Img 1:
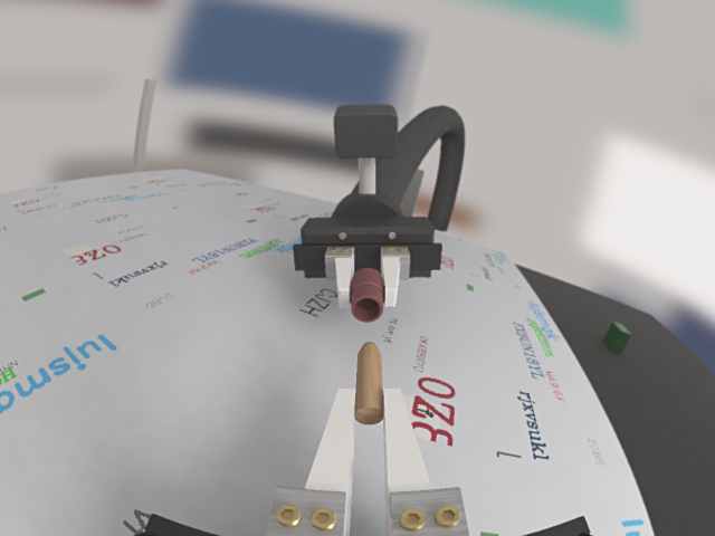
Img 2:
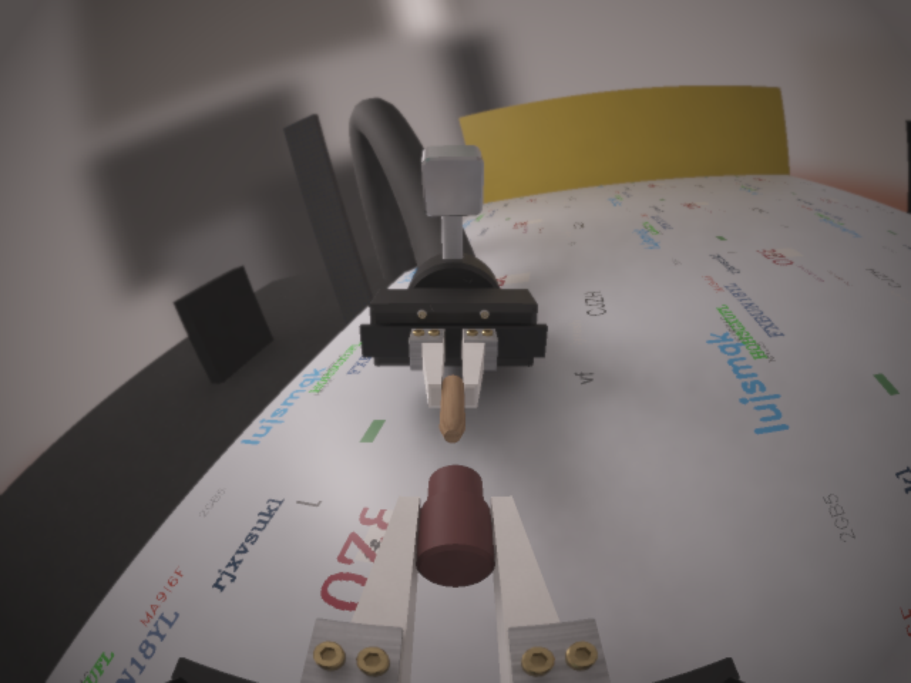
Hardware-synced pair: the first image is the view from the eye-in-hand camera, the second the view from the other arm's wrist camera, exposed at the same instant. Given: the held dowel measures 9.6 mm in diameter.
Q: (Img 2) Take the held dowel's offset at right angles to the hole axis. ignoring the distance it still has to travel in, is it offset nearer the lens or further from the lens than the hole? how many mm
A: further from the lens, 3 mm
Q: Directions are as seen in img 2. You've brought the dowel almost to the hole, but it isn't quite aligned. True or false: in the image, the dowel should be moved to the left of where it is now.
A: False
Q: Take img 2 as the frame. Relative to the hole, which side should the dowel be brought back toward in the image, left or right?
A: Right
